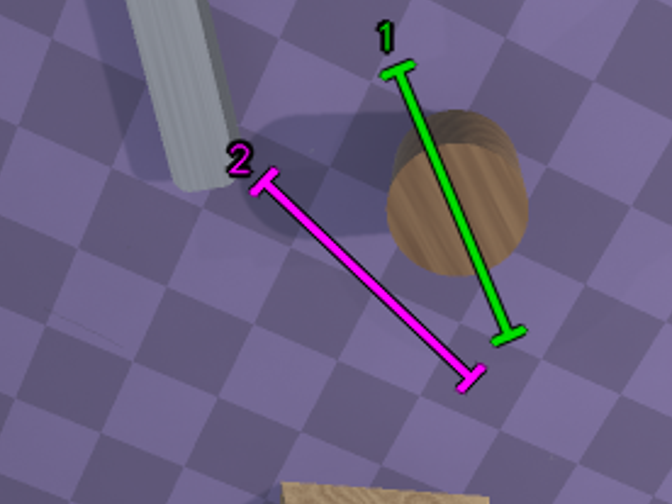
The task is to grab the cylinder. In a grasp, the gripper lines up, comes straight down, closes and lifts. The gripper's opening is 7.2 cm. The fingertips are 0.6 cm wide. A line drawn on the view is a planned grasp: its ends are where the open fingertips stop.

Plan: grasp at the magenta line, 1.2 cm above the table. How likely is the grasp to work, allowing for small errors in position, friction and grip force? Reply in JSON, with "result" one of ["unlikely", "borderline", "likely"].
{"result": "unlikely"}
